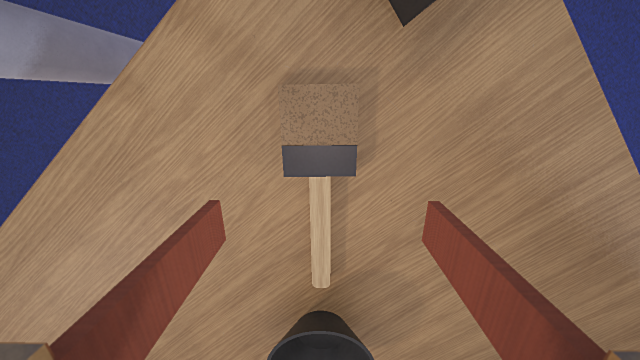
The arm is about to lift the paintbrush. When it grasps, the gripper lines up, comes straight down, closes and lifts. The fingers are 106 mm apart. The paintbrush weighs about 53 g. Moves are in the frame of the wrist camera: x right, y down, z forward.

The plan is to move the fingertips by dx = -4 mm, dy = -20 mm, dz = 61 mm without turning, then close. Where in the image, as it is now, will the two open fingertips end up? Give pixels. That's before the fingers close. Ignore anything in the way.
(250, 181) and (385, 182)

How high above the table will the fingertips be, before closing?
23 mm

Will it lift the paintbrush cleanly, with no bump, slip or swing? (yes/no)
no

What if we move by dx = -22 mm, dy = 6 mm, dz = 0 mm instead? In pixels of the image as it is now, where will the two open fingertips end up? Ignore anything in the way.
(181, 231) and (382, 232)

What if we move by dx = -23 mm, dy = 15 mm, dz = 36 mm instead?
(211, 233) and (366, 233)
